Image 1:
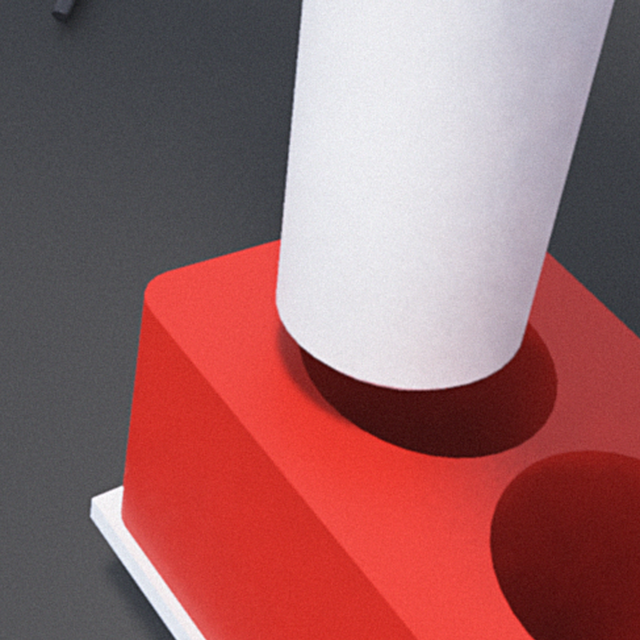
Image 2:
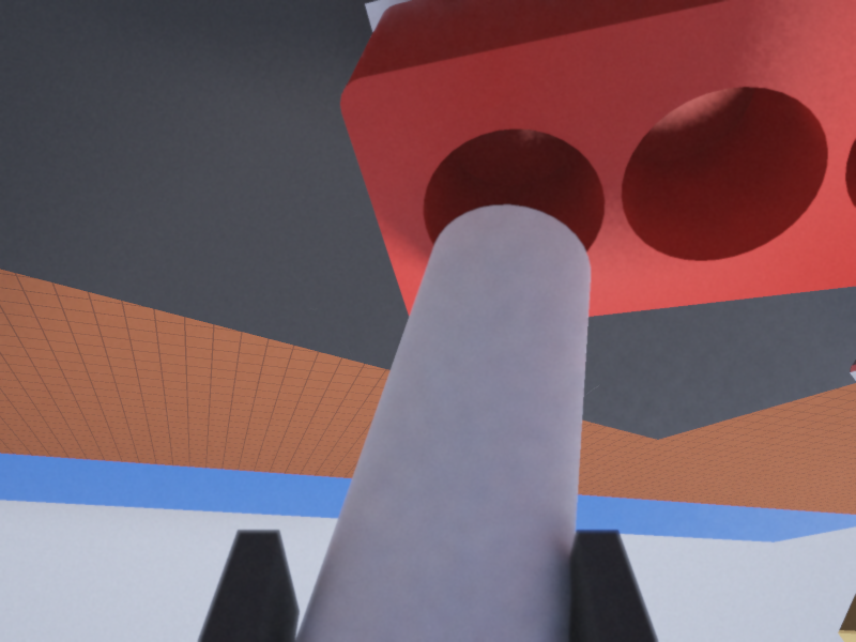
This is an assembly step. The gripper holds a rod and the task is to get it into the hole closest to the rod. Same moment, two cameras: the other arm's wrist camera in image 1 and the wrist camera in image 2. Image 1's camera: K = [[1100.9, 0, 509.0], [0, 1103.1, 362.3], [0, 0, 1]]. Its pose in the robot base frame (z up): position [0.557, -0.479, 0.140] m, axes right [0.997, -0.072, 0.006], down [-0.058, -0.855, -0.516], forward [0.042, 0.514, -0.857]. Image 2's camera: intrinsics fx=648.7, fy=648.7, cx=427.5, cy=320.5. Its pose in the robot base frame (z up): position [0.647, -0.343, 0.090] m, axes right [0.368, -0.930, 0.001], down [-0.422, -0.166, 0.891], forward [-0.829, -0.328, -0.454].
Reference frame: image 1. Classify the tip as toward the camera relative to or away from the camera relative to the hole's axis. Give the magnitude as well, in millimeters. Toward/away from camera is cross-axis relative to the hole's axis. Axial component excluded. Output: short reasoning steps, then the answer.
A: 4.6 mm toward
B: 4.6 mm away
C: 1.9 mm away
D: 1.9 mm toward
Image 1: tip at [400, 318], hole at [431, 354]
Image 2: tip at [510, 266], hole at [512, 214]
Let g be the gap along the axis, d the offset away from image 1's camera, and s the offset to the right in image 1
s ≈ -5.5 mm
In image 1 it looks 3.0 mm out along the axis: 0.74 g + 0.67 d + 0.02 s = 3.0
In image 2 it looks 10.5 mm out along the axis: 0.52 g - 0.59 d - 0.62 s = 10.5
Solving: g = 8.4 mm, d = -4.6 mm
=> A

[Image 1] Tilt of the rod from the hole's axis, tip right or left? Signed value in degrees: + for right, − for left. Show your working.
Tip at [400, 318]
30 mm back along its center line: [438, 108]
If it were straight, that would be at [464, 125]
The difference has a component of 30.3 px left
At about 9.0 px/mm, that's 30.3 / 9.0 = 3.4 mm
Its tail end leans asin(3.4 / 30) = 7° that way, so its tip points right
=> 7

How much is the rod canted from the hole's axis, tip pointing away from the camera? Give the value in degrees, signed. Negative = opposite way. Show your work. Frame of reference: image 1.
Tip at [400, 318]
30 mm back along its center line: [438, 108]
If it were straight, that would be at [464, 125]
The difference has a component of 8.9 px away from the camera
At about 4.64 px/mm, that's 8.9 / 4.64 = 1.9 mm
Its tail end leans asin(1.9 / 30) = 4° that way, so its tip points toward the camera
=> -4

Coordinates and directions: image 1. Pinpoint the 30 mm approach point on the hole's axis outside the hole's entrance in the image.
[495, 180]

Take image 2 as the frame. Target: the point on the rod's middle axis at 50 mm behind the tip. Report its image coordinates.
[467, 475]

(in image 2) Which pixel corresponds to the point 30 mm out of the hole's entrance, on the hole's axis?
[512, 307]

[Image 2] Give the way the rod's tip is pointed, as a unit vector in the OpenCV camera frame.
[0.22, -0.67, 0.71]

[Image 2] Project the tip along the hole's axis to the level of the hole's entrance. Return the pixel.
[510, 243]

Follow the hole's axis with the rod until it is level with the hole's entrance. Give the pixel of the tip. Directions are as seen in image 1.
[385, 363]
